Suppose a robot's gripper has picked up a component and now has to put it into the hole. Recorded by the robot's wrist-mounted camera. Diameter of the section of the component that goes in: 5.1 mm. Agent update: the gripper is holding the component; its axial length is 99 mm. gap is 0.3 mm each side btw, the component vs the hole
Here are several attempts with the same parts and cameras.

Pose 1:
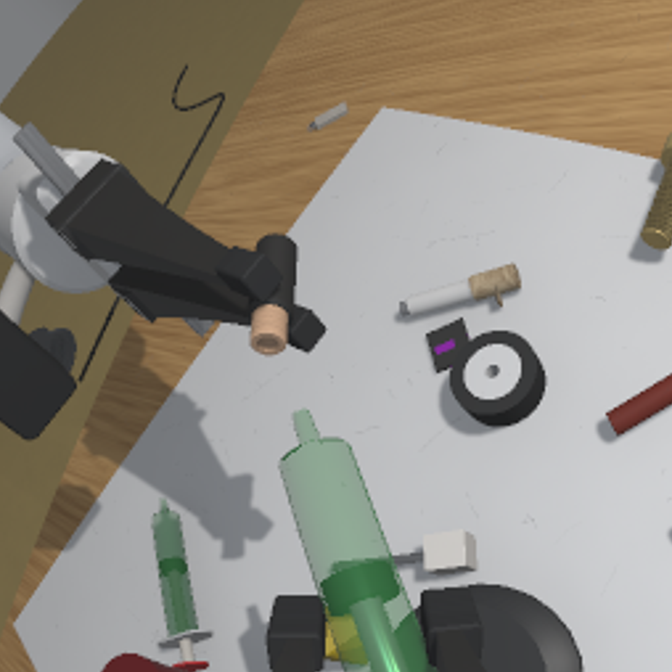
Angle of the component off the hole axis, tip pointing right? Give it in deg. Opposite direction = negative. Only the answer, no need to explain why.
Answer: -17
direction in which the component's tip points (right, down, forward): [-0.31, -0.68, 0.67]

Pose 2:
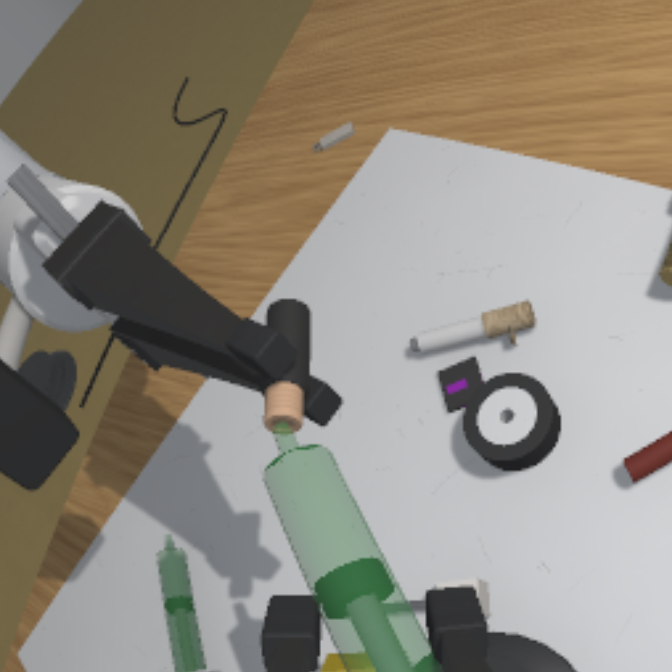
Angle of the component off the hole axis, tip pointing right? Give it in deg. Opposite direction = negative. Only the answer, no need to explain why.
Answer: -22
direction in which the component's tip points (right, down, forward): [-0.40, -0.59, 0.70]

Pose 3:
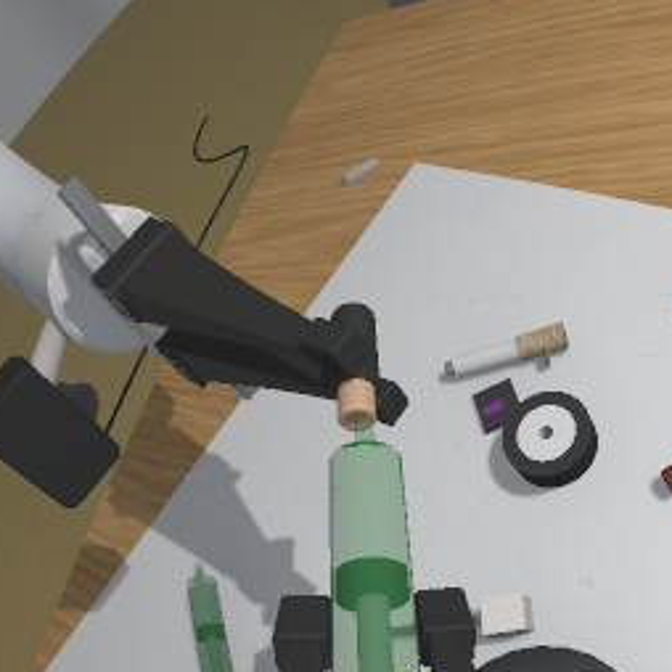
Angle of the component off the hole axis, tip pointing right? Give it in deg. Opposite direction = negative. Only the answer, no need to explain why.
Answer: 0
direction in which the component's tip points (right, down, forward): [-0.03, -0.58, 0.81]

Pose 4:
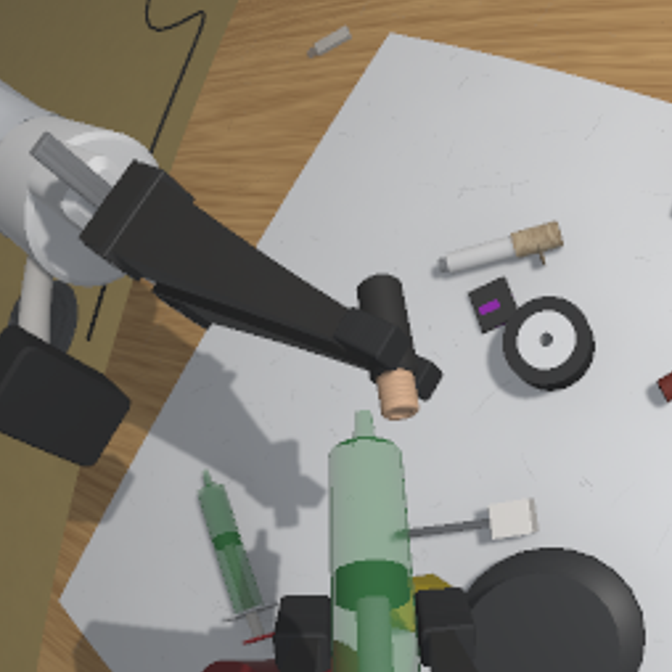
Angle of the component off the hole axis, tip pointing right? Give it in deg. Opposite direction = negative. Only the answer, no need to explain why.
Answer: 4
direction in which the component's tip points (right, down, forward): [-0.03, -0.64, 0.76]

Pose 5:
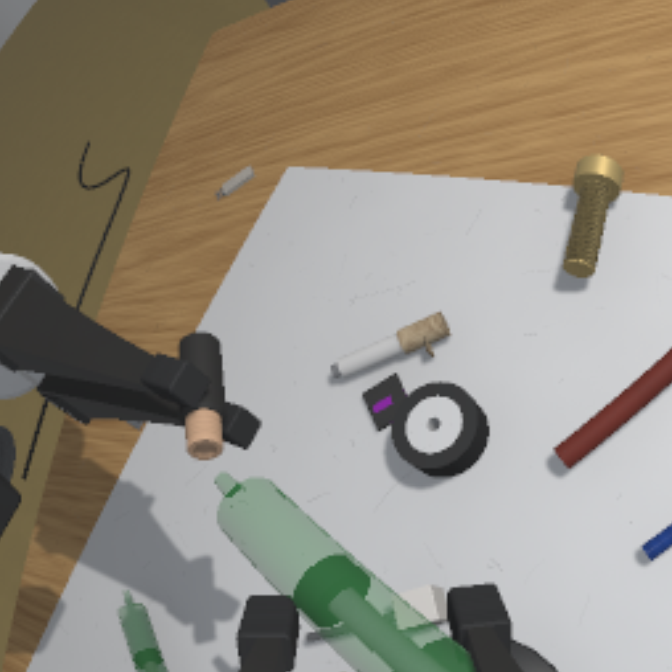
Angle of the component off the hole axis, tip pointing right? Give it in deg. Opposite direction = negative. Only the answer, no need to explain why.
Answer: -26
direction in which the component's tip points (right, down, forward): [-0.64, -0.29, 0.71]

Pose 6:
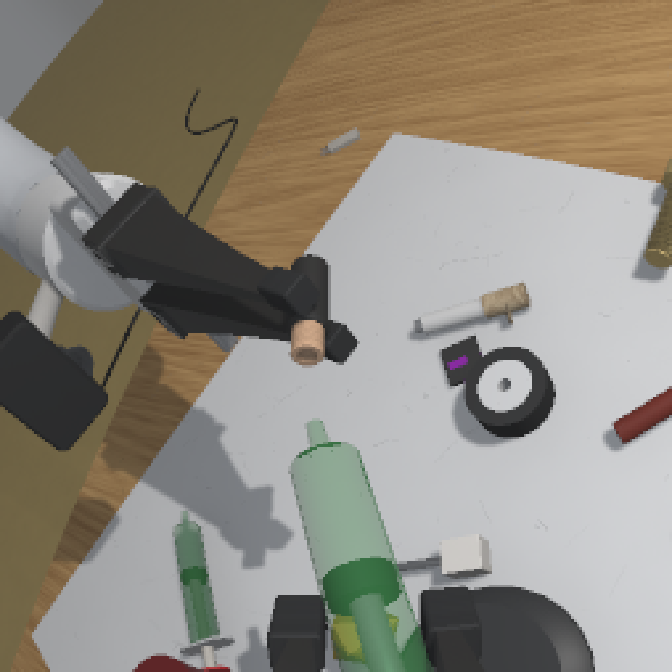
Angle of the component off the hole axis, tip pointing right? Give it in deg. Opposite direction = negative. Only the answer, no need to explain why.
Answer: -13
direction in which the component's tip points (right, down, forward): [-0.25, -0.59, 0.77]

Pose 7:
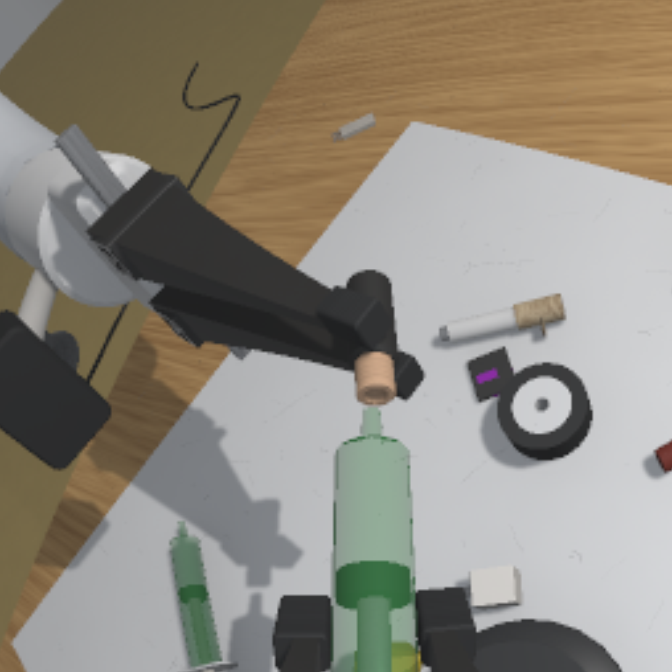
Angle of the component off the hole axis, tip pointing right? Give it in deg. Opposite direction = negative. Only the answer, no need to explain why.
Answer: 2
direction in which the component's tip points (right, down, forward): [0.00, -0.66, 0.75]

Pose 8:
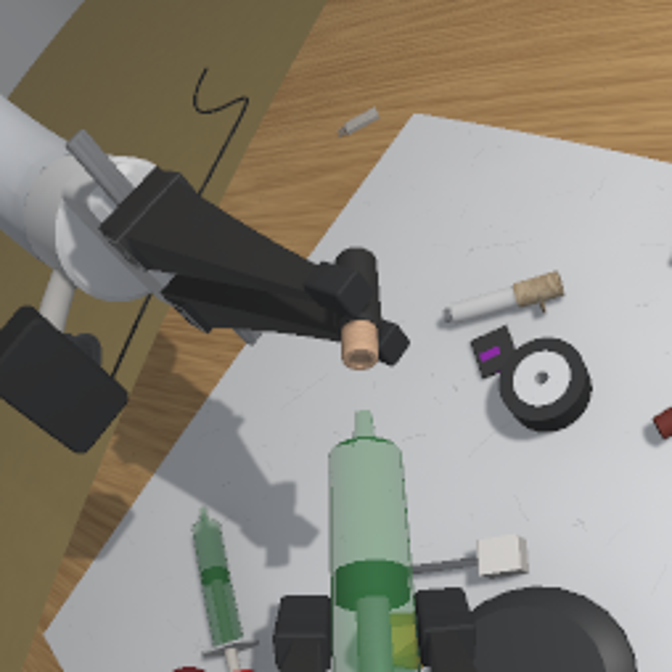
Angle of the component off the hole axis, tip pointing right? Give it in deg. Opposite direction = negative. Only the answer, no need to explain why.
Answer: 0
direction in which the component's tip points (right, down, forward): [-0.03, -0.64, 0.76]
